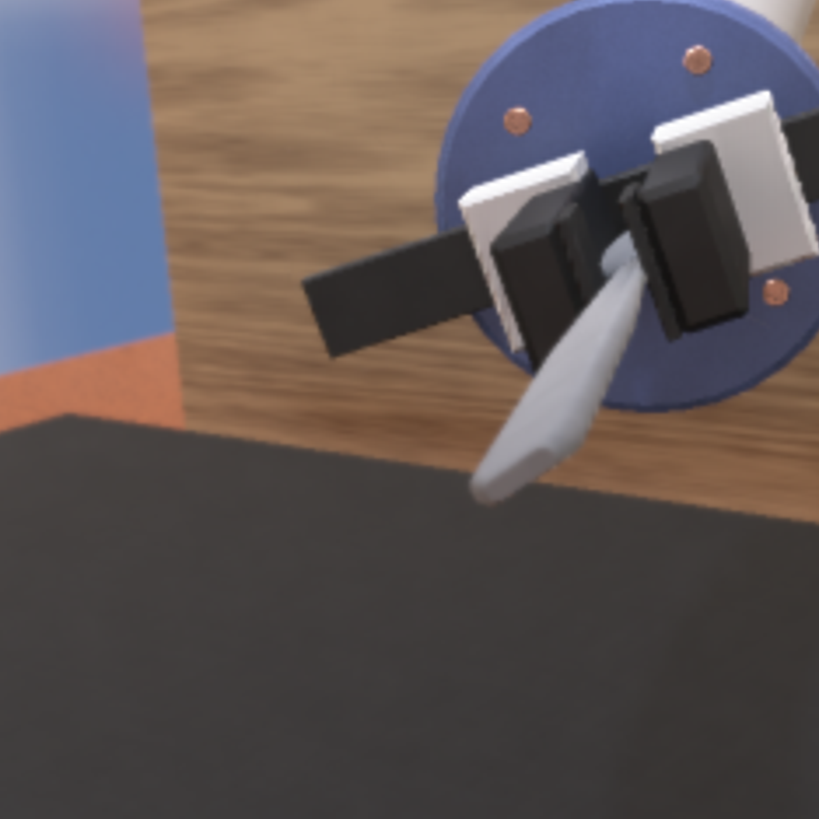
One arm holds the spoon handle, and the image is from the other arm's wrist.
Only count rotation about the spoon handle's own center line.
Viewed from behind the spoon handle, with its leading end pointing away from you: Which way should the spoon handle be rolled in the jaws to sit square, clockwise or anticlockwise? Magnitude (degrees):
anticlockwise, 16°
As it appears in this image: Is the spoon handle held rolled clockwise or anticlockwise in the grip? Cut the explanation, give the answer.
anticlockwise
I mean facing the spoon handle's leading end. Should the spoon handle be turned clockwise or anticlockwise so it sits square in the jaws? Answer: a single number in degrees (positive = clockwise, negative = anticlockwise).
16
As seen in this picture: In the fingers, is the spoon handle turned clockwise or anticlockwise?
anticlockwise
